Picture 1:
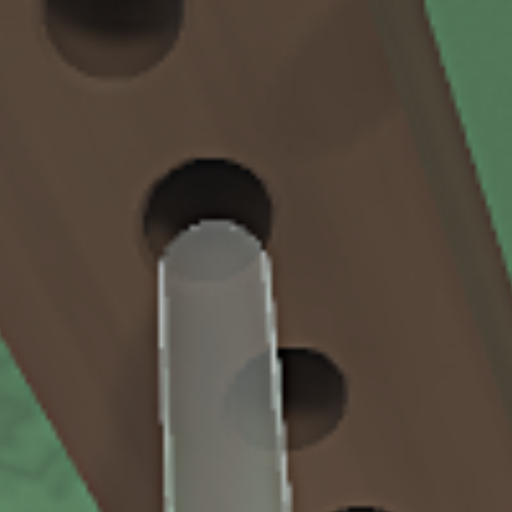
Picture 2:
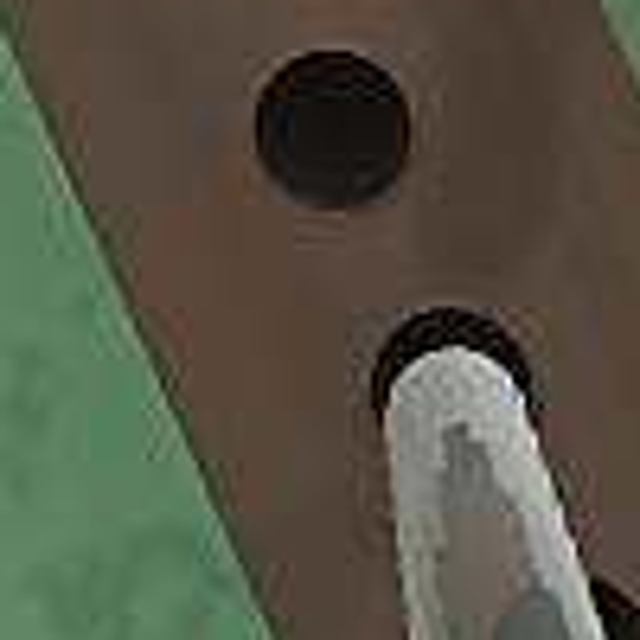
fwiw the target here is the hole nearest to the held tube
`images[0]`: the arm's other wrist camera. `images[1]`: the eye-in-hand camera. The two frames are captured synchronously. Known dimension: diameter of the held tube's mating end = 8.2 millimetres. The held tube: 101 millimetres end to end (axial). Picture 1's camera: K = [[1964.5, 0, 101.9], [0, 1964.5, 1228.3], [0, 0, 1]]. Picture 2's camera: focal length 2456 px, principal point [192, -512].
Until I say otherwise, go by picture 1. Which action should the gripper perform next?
It's lined up and straight, so slide it straight in.
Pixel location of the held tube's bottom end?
[213, 269]
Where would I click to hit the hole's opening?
[208, 227]
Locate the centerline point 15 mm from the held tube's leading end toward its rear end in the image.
[221, 400]
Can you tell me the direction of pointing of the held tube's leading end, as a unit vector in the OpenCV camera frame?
[-0.01, -0.86, 0.52]
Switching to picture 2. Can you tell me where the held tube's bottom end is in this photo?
[454, 418]
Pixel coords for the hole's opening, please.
[452, 394]
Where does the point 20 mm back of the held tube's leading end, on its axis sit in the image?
[478, 522]
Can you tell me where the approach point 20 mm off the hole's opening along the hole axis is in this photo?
[475, 489]
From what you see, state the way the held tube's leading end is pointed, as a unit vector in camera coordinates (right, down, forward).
[0.05, 0.12, 0.99]
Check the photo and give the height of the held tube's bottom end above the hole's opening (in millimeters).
5.3
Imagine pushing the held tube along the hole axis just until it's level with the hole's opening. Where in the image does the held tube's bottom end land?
[449, 395]
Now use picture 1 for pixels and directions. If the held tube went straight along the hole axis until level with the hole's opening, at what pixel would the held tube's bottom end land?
[211, 226]
